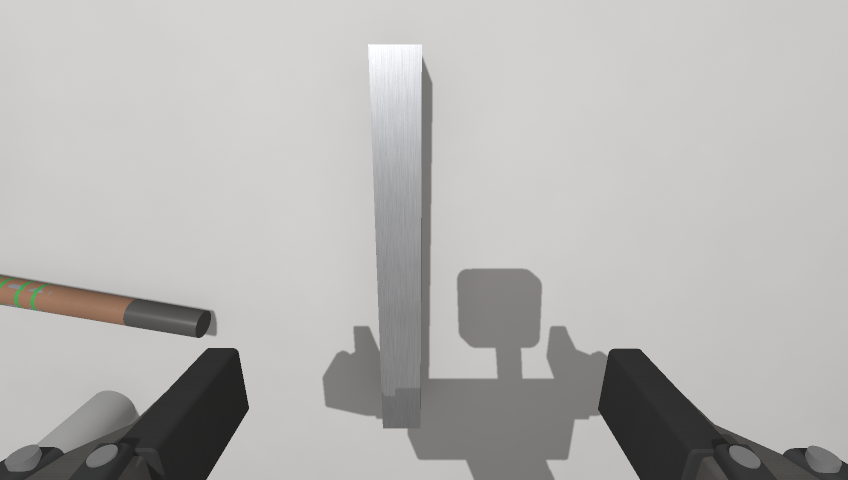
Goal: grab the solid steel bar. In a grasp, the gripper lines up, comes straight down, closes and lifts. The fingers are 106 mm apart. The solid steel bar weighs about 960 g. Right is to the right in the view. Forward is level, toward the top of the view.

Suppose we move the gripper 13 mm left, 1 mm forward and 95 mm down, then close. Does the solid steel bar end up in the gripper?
Yes
